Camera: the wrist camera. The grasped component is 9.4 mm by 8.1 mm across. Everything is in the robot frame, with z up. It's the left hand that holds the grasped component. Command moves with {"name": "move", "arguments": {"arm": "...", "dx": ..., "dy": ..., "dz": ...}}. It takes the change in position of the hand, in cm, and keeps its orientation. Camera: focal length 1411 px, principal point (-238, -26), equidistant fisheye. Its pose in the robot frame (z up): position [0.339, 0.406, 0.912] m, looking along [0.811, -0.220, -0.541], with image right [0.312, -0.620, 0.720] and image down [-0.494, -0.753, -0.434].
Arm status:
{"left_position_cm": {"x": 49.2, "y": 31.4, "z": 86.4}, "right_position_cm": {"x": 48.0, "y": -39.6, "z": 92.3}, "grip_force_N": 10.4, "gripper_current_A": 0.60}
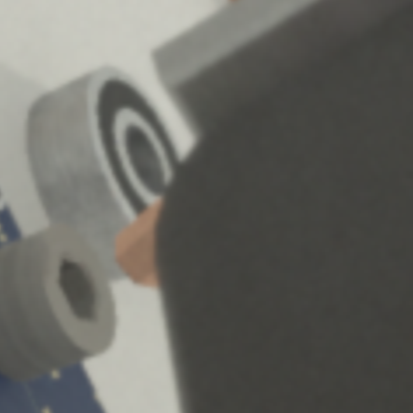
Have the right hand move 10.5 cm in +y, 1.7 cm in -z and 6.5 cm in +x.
{"name": "move", "arguments": {"arm": "right", "dx": 6.5, "dy": 10.5, "dz": -1.7}}

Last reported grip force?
10.4 N

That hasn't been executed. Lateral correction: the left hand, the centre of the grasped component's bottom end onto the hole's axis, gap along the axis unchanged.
{"name": "move", "arguments": {"arm": "left", "dx": -0.4, "dy": 0.2, "dz": 0.0}}
